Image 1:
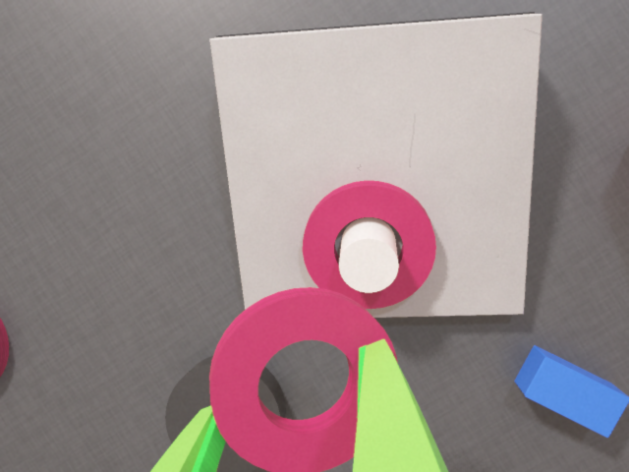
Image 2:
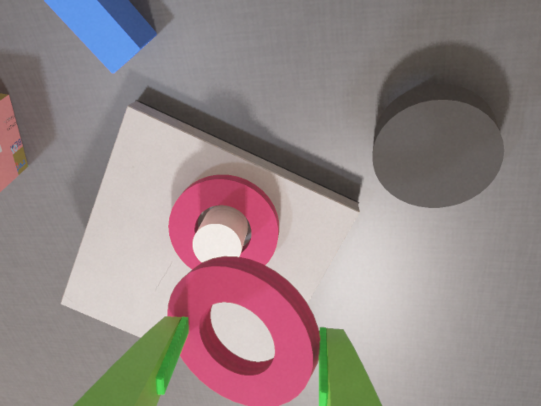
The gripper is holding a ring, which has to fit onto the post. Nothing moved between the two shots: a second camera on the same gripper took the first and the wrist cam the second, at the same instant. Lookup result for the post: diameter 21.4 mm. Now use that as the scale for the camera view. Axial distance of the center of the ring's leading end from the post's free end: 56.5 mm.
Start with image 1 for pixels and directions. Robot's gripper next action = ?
Swing the ring's rear end 15.5° left and 11.6° away from the camera, pivoting on its leading end. Shift the ring 17.7 mm right and 10.0 mm toward the camera. Then guide it straight on.
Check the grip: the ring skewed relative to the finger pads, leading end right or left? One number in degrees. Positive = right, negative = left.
-19.1
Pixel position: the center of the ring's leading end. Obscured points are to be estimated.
[302, 375]
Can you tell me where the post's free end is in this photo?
[368, 266]
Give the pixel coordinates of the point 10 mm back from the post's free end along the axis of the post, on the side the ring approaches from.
[368, 277]
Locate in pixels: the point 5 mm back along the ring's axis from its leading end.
[305, 383]
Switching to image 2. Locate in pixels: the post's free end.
[216, 246]
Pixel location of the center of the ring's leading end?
[246, 326]
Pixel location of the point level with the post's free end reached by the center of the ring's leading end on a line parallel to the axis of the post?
[263, 250]
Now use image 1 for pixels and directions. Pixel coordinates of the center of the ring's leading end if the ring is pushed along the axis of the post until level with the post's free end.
[318, 286]
